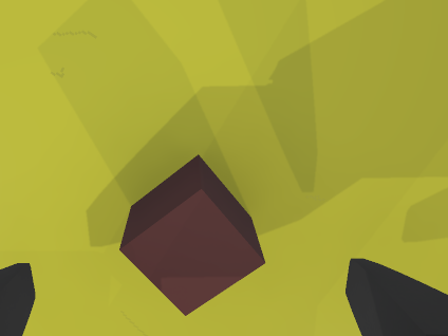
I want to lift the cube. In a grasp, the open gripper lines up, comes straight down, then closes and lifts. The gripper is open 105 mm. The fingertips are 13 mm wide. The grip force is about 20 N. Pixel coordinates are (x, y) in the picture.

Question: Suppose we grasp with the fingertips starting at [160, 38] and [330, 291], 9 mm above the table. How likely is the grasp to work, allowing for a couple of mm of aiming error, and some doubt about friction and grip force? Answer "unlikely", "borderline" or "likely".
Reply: borderline
